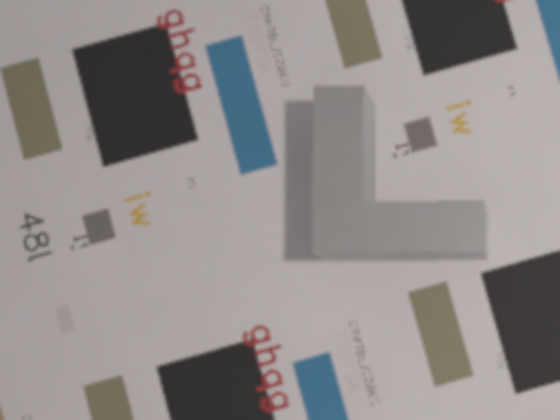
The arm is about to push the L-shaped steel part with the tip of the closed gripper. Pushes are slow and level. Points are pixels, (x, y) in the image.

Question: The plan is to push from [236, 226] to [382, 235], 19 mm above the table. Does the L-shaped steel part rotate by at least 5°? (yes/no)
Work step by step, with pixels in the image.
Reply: In the image, it goes mostly right.
The center of mass is at [379, 199]. Projected to the push's height, it's at [376, 195].
The push's line passes below the center of mass.
Pushing right, below the center of mass, turns it counterclockwise.
Answer: yes
